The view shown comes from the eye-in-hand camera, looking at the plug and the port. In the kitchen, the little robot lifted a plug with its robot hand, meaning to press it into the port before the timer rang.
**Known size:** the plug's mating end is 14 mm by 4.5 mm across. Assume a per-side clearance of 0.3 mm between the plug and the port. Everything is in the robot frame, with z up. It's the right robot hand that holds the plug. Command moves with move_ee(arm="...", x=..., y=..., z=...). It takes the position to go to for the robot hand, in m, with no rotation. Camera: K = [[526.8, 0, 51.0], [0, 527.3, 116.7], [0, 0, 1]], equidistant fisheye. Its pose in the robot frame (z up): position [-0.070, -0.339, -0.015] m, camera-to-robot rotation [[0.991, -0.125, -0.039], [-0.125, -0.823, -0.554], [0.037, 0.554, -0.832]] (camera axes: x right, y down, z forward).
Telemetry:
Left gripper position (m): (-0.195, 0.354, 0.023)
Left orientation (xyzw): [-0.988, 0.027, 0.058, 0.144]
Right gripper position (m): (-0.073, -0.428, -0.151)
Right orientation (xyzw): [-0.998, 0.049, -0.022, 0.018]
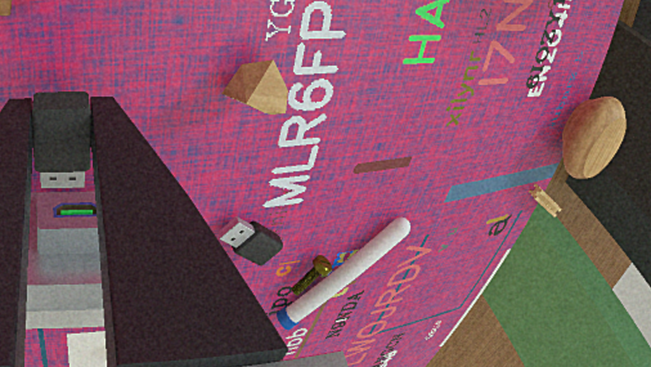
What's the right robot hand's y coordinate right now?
-0.428

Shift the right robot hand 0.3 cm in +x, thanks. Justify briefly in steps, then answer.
Now at (-0.073, -0.428, -0.151)
Move by (0.003, 0.000, 0.000)
x: -0.073 + 0.003 = -0.070
y: -0.428 + 0.000 = -0.428
z: -0.151 + 0.000 = -0.151
So: move_ee(arm="right", x=-0.070, y=-0.428, z=-0.151)

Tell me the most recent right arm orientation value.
[-0.998, 0.049, -0.022, 0.018]
